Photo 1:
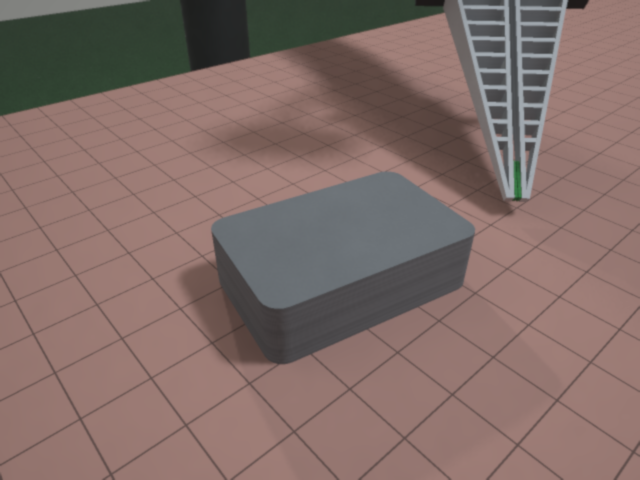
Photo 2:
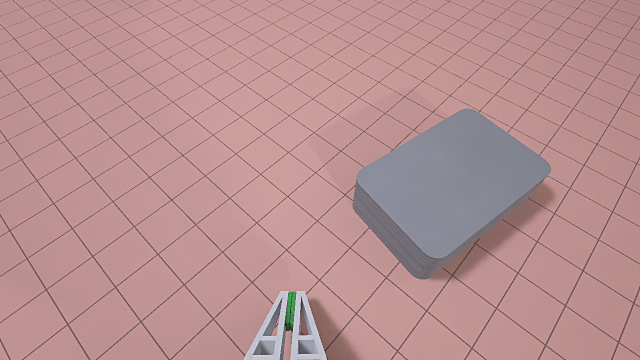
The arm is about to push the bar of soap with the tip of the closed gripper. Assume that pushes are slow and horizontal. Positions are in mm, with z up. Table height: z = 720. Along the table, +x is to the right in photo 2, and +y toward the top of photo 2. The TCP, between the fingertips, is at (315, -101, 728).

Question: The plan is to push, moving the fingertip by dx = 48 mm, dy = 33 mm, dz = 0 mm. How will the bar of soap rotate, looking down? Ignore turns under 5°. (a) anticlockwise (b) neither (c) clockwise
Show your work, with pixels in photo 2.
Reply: The push goes from (292, 295) to (399, 222).
In photo 2, it goes mostly right.
The center of mass is at (447, 186). Projected to the push's height, it's at (444, 190).
The push's line passes through the center of mass.
Pushing right, through the center of mass, slides it with almost no turn.
Answer: b
